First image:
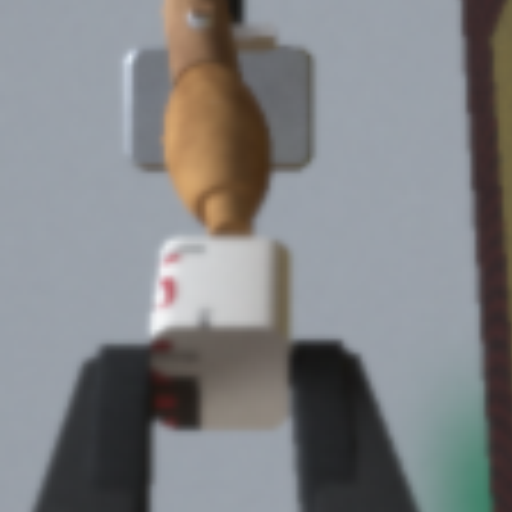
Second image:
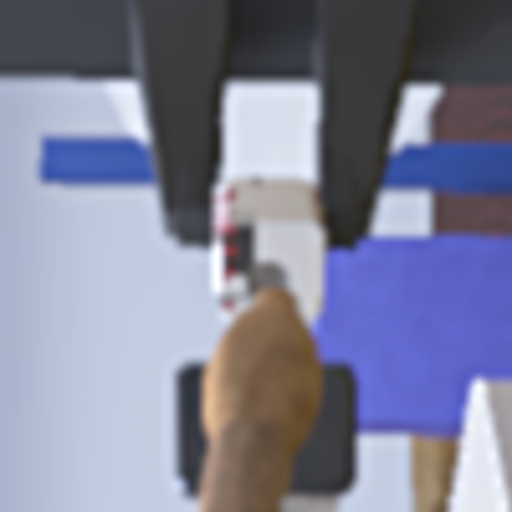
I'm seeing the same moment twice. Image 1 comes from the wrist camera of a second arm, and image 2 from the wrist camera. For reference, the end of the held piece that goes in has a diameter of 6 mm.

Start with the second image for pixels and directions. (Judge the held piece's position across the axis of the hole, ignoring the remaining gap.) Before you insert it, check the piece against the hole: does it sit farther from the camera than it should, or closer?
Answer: Closer
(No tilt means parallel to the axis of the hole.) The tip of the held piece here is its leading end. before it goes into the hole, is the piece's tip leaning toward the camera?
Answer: yes
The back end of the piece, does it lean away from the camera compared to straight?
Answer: Yes
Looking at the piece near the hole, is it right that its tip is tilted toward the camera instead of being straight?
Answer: Yes
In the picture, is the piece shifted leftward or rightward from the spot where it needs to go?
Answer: It's shifted rightward.
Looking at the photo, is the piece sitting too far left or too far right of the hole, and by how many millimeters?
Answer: Too far right, 1 mm
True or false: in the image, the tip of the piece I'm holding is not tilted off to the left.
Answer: True
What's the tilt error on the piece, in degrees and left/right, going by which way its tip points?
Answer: 10° right
